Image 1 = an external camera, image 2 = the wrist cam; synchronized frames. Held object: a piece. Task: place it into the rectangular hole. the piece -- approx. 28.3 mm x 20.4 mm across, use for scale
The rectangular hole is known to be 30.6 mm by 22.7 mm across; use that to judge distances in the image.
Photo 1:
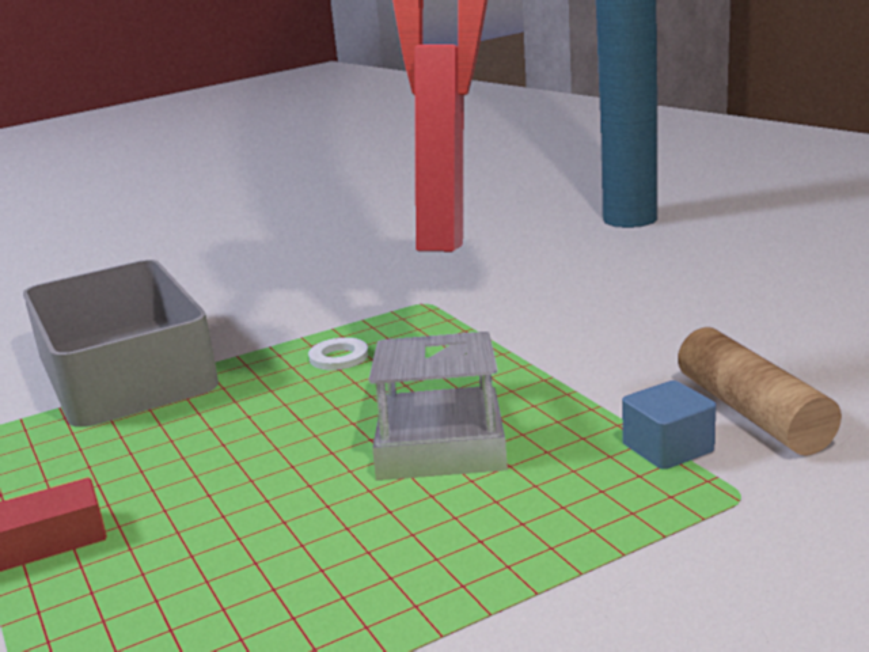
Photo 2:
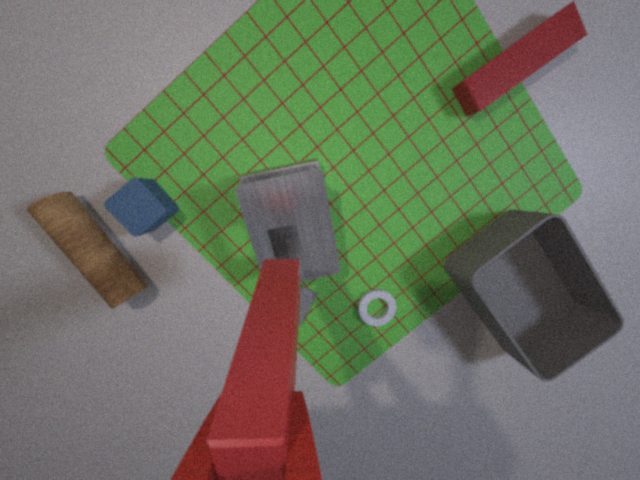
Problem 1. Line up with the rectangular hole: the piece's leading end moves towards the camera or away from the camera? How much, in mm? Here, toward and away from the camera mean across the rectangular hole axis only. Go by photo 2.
0 mm
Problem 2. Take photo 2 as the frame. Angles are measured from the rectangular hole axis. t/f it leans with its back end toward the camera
false
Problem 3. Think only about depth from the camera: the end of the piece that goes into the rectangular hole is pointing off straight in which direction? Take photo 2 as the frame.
Toward the camera
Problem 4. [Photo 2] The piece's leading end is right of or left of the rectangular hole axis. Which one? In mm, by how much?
1 mm left
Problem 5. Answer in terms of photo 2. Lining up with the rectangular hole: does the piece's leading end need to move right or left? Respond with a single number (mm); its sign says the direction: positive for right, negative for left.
1
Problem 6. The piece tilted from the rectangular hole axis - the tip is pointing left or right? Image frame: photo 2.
Right
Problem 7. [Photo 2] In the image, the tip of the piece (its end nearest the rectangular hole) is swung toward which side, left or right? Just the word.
right
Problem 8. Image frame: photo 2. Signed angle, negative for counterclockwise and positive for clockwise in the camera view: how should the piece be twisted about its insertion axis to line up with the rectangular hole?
-11°
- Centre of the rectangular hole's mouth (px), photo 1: (445,349)
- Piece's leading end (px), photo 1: (439,249)
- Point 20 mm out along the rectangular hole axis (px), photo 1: (442,313)
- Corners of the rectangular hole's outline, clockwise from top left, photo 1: (425,344), (465,341), (467,354), (424,358)
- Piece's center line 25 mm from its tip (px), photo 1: (439,201)
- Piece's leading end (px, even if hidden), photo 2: (283,278)
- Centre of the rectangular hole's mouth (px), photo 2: (285,244)
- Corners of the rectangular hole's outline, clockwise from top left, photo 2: (266,230), (295,223), (304,258), (276,265)
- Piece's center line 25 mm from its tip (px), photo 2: (278,303)
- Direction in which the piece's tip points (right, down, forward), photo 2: [-0.03, -0.42, 0.90]
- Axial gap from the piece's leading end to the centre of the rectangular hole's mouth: 55 mm
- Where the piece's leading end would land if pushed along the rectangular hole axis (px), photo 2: (284,244)
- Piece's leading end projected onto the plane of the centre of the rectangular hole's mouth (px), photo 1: (448,349)
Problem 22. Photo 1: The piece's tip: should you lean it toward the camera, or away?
away
